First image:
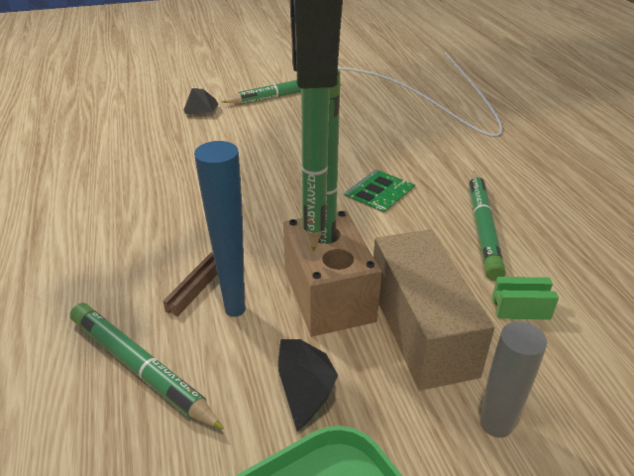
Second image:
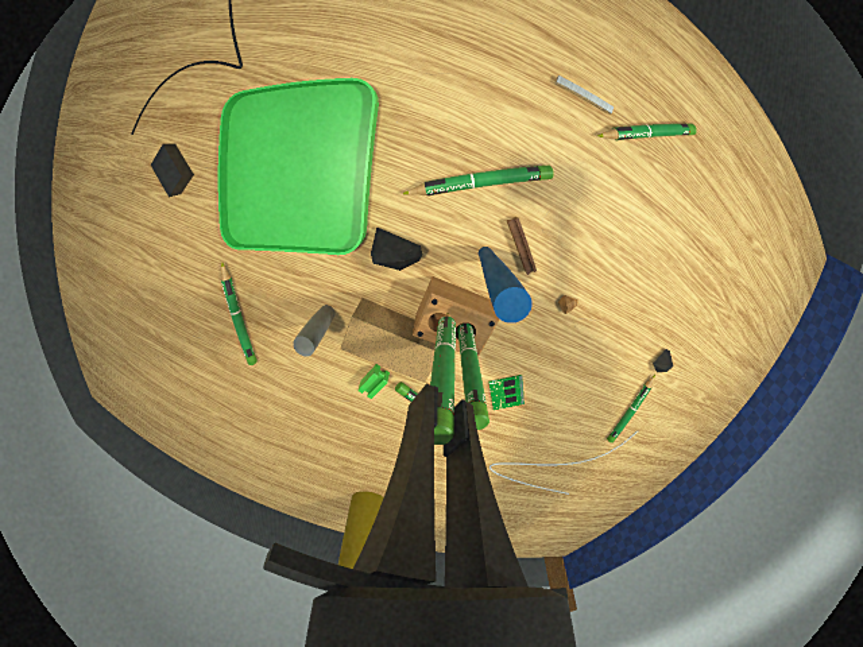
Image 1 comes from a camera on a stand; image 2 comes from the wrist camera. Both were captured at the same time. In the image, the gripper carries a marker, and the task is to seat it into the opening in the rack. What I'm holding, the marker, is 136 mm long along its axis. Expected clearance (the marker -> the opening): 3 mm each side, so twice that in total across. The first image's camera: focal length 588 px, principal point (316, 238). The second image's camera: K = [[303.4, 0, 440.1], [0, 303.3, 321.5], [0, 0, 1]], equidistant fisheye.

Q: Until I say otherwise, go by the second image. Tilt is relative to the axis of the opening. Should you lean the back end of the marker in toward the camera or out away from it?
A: away
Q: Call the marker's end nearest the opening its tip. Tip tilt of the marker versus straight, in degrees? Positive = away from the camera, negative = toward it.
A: +2°
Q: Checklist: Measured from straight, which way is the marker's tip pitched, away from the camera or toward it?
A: The tip is pitched 2° away from the camera.
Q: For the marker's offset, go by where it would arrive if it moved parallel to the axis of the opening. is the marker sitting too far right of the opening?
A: yes
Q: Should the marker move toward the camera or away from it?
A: away
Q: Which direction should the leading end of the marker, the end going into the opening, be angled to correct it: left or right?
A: left
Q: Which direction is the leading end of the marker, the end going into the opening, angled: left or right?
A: right
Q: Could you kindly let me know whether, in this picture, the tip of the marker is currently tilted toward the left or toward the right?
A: The tip is tilted toward the right.
